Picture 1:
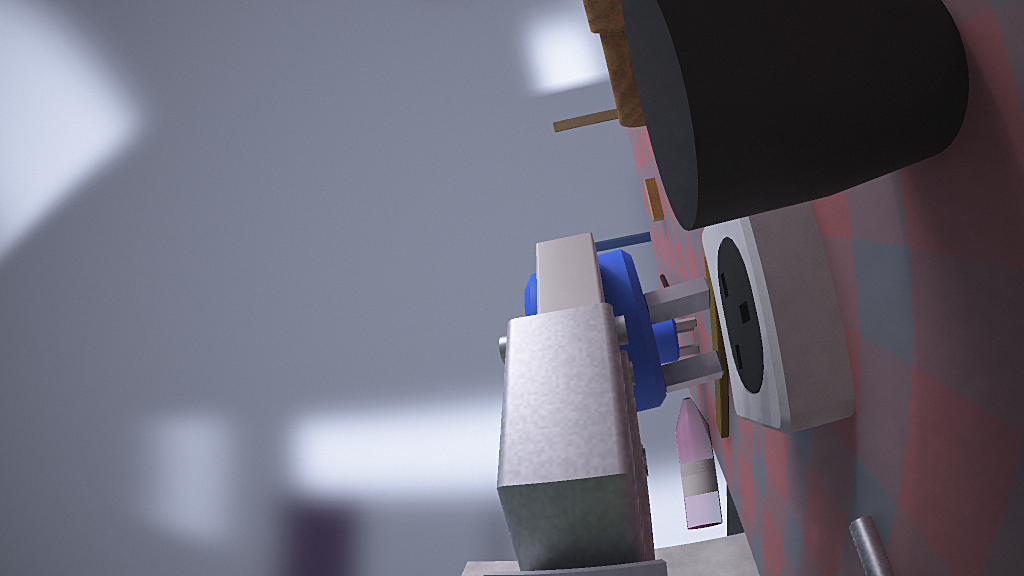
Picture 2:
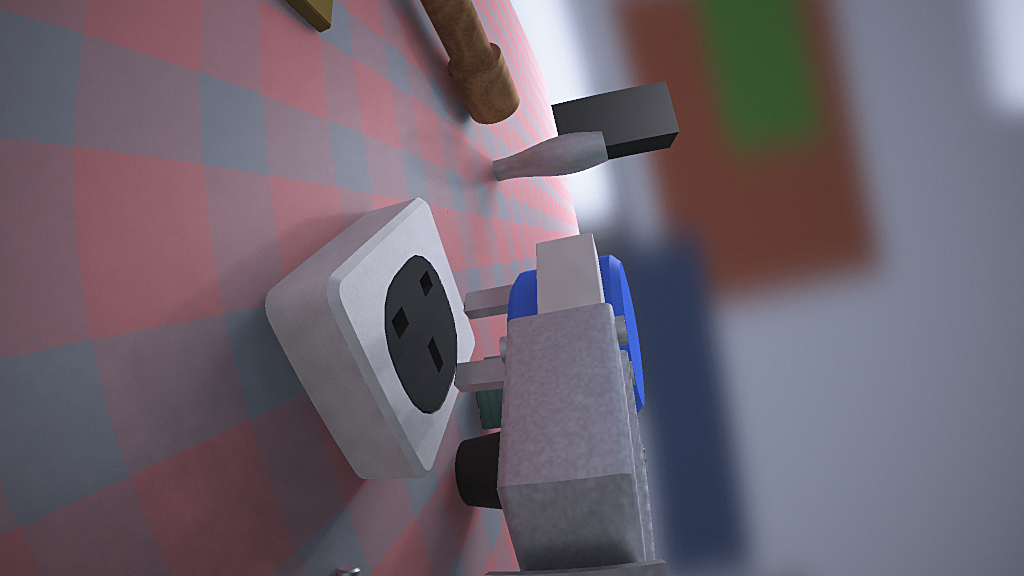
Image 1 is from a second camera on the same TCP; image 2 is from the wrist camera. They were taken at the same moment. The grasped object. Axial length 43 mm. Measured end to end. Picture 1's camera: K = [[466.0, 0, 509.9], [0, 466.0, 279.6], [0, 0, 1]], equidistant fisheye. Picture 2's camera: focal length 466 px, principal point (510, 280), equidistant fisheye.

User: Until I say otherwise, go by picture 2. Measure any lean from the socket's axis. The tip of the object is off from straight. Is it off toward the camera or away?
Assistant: away

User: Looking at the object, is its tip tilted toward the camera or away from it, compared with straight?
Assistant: away

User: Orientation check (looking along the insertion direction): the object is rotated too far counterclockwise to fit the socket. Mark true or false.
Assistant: True

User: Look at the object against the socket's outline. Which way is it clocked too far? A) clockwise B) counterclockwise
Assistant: B

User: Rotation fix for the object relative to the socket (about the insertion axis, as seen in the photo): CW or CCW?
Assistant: CW

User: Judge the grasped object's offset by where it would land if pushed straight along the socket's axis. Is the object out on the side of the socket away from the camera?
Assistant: Yes

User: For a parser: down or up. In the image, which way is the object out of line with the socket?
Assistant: down

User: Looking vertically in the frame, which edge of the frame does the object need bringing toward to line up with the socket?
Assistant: The top edge

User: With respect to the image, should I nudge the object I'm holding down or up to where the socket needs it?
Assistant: up
